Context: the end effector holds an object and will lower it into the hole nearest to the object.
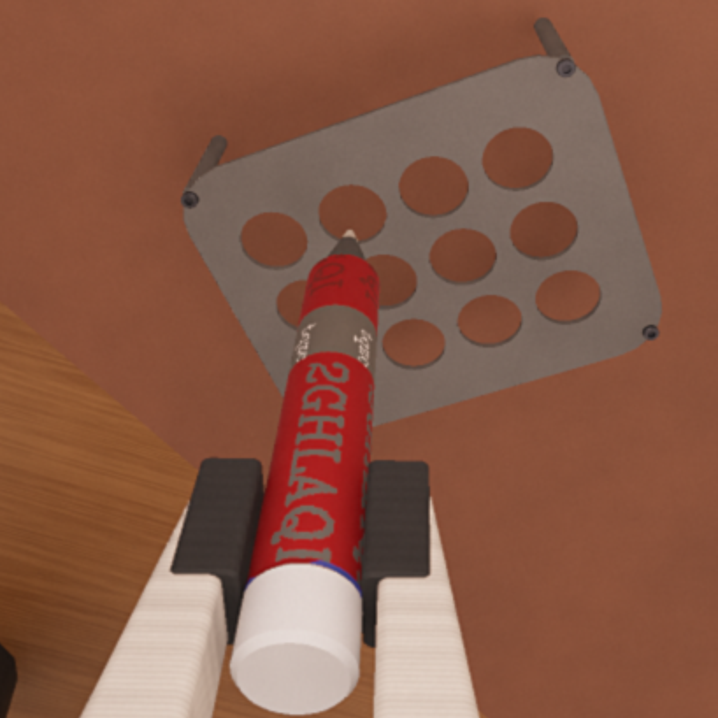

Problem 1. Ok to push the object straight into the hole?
Yes. It's lined up and straight, so push it straight in.
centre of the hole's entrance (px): [352, 215]
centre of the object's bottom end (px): [350, 232]
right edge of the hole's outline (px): [386, 219]
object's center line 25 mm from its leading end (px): [342, 293]
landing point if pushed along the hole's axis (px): [352, 215]
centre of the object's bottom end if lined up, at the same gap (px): [350, 232]
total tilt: 0°
